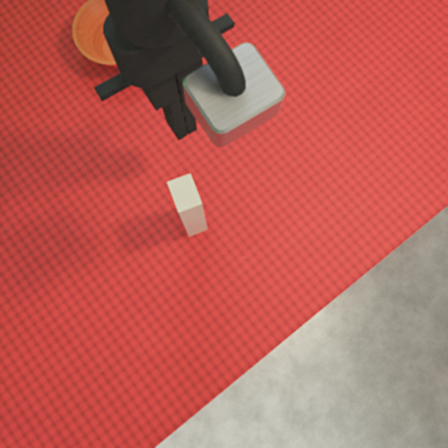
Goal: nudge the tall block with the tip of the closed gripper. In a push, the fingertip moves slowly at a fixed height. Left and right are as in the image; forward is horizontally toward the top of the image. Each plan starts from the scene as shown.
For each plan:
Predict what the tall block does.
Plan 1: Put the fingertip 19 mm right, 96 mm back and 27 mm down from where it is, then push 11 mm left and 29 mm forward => It starts to tip over.
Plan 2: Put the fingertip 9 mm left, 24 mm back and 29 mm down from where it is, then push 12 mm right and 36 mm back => It starts to tip over.
